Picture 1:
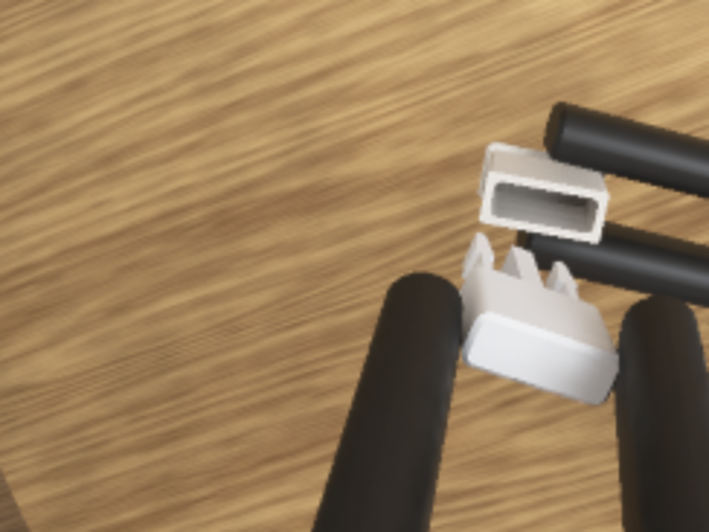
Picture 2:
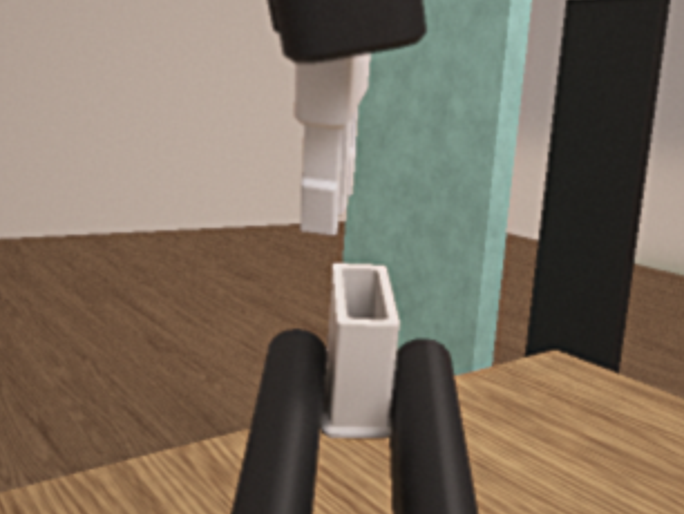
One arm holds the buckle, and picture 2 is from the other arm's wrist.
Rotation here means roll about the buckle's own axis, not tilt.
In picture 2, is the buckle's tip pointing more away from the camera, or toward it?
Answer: away

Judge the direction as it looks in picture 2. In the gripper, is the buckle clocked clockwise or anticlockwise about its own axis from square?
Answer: clockwise

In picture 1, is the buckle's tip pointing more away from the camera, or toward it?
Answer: away

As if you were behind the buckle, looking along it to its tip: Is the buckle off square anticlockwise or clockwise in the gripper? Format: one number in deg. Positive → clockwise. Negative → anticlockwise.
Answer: 17
